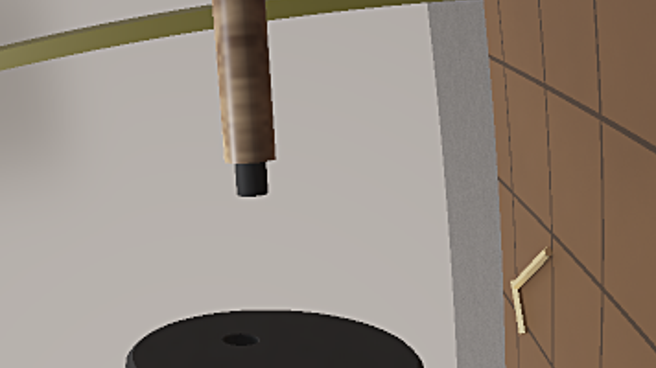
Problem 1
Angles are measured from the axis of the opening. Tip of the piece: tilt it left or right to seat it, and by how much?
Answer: Left by 4.2°

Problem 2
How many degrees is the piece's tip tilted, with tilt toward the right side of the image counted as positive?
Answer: 4.2°

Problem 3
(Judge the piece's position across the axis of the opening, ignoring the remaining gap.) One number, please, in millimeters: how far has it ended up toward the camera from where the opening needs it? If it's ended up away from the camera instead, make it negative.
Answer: -2.7 mm

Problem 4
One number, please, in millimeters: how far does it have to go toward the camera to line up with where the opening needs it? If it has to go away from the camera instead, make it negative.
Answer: +2.7 mm

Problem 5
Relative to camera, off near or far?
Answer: Far

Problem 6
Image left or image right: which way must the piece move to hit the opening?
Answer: Image left
